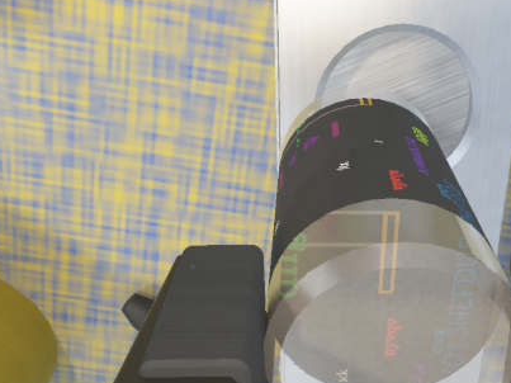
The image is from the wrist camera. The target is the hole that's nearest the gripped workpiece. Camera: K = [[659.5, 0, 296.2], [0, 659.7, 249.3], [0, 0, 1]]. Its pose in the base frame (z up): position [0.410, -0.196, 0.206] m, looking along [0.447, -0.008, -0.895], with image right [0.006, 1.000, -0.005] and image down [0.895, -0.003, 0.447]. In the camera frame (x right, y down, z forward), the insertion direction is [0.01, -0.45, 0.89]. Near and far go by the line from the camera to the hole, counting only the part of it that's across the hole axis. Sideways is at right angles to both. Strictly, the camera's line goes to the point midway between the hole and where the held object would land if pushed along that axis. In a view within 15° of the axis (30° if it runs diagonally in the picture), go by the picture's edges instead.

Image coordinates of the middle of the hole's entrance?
[397, 111]

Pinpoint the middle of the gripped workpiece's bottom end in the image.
[357, 160]

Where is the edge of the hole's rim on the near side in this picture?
[371, 38]

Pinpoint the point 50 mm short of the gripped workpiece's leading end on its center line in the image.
[382, 292]

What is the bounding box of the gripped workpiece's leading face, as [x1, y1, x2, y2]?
[290, 94, 424, 219]

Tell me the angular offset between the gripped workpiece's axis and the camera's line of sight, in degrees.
22 deg

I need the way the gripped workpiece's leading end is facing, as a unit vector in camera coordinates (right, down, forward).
[0.01, -0.49, 0.87]

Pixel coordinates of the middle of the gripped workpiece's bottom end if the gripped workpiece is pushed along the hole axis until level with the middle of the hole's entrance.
[346, 114]

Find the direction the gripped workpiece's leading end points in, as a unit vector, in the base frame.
[-0.05, 0.00, -1.00]

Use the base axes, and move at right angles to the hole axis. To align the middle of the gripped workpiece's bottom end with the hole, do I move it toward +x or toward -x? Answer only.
-x

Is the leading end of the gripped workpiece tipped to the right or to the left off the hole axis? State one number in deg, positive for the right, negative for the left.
+1

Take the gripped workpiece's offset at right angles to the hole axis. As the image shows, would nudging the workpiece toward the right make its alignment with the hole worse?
No

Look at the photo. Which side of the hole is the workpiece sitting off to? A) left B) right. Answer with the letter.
A

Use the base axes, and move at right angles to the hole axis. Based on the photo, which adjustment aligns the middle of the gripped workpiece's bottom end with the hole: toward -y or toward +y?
+y

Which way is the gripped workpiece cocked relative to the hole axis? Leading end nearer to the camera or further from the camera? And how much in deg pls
nearer, 2 deg

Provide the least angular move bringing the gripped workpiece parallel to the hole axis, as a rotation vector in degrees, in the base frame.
[0, -3, 0]
